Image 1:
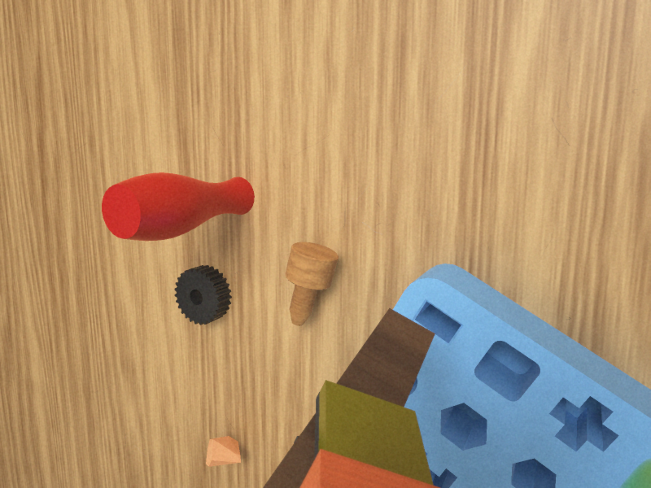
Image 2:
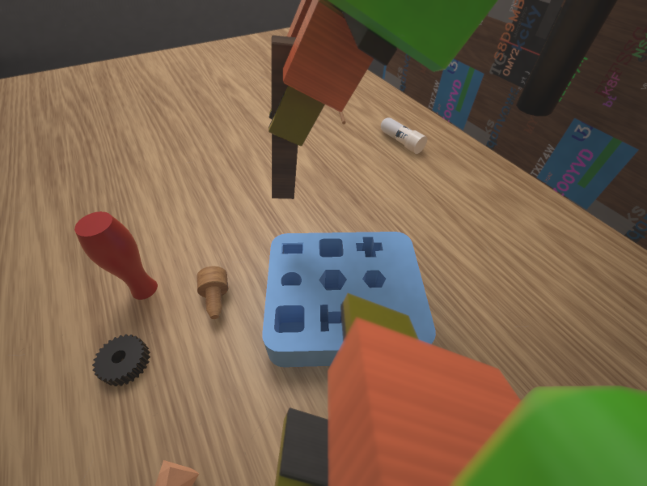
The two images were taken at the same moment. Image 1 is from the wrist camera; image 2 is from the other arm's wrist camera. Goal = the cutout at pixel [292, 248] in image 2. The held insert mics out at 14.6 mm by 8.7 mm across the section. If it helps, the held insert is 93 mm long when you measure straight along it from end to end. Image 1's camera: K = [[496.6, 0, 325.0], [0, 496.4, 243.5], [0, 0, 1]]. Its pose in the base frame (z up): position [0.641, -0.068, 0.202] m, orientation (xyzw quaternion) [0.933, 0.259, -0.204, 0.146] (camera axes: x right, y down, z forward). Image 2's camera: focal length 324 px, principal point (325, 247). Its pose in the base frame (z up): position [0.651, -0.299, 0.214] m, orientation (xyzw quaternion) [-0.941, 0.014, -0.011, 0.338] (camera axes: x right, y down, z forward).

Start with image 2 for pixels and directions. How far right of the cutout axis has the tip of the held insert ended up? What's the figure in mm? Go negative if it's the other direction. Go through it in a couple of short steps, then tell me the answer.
Leading end at (282, 194), cutout at (292, 248)
Gap along the axis ≈ 43.1 mm
Pushed straight in, it lands at (287, 237)
Its miss has a component of 3.4 px left
Scale that way ≈ 1.32 px/mm
Offset = 3.4 / 1.32 = 2.6 mm
Answer: -2.6

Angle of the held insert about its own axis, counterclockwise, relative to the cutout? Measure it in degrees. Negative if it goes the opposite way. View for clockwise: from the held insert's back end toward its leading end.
4

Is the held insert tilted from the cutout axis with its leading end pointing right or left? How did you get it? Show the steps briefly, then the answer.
Leading end at (282, 194)
50 mm back along its center line: (285, 127)
If it were straight, that would be at (274, 125)
The difference has a component of 10.3 px right
At about 1.83 px/mm, that's 10.3 / 1.83 = 5.6 mm
Its back end leans asin(5.6 / 50) = 6° that way, so its leading end points left
Answer: left

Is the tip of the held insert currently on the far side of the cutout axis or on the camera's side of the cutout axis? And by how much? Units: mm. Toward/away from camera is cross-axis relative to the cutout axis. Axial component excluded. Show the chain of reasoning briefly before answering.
Image 2: leading end at (282, 194), cutout at (292, 248)
Image 1: leading end at (406, 331), cutout at (436, 322)
Let g be the gap along the axis, d the offset away from image 2's camera, and s the offset to the right in image 2
s ≈ -2.6 mm
In image 2 it looks 36.1 mm out along the axis: 0.64 g + 0.77 d + 0.01 s = 36.1
In image 1 it looks 7.7 mm out along the axis: 0.4 g - 0.89 d - 0.2 s = 7.7
Solving: g = 42.9 mm, d = 11.2 mm
Answer: far side, 11.2 mm

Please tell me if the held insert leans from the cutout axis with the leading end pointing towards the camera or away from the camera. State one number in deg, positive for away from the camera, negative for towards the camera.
2
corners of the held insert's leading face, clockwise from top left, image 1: (390, 309), (433, 333), (421, 353), (380, 329)
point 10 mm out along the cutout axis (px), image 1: (429, 331)
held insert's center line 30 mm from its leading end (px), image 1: (377, 383)
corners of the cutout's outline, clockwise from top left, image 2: (282, 243), (302, 243), (302, 252), (282, 253)
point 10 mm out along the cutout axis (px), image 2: (291, 239)
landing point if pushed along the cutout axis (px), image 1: (442, 293)
